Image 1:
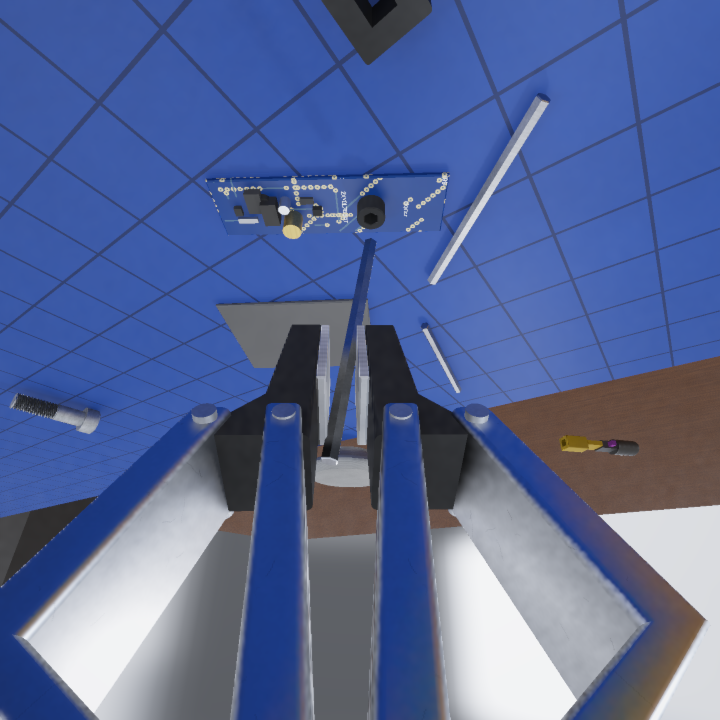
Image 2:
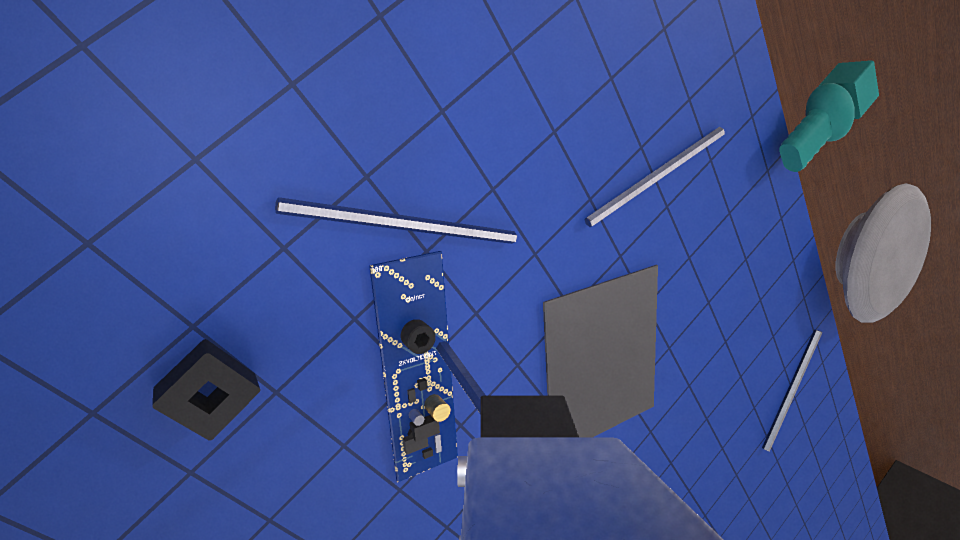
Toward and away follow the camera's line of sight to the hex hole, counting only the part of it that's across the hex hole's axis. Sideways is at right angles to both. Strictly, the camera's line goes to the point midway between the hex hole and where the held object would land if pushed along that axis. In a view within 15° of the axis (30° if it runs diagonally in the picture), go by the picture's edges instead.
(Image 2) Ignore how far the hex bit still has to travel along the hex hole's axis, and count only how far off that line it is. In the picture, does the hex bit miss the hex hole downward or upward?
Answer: It misses upward in the picture.

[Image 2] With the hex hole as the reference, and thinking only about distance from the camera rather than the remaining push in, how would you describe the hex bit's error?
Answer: Further from the camera than the target

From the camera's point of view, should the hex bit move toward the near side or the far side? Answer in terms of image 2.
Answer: Toward the near side.

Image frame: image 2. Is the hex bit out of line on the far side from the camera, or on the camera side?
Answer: On the far side from the camera, 2.4 mm.

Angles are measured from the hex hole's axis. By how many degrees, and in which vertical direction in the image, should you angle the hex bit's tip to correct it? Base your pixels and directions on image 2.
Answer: 9° down
